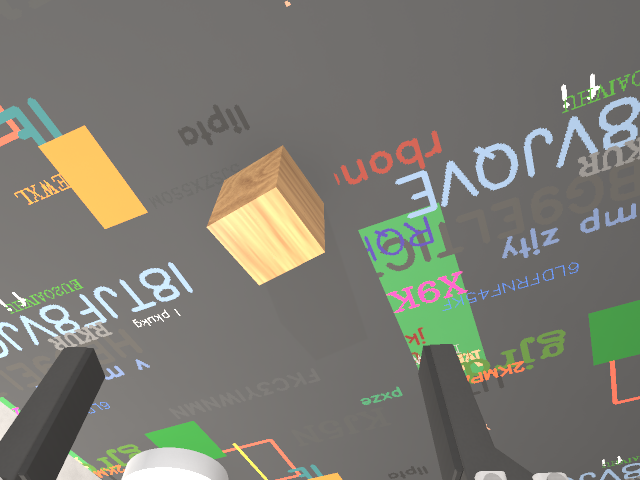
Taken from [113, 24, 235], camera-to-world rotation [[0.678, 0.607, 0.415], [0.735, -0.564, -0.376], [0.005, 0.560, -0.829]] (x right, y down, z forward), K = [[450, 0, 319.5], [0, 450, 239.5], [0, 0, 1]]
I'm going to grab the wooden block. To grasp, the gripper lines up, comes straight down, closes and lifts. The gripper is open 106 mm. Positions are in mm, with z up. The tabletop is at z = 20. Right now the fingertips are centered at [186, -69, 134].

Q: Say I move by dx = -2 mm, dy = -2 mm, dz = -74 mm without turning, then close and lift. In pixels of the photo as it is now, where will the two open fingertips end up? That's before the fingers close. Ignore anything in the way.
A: [156, 238] and [384, 236]

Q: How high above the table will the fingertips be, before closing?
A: 40 mm

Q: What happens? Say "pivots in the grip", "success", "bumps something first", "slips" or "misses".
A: success
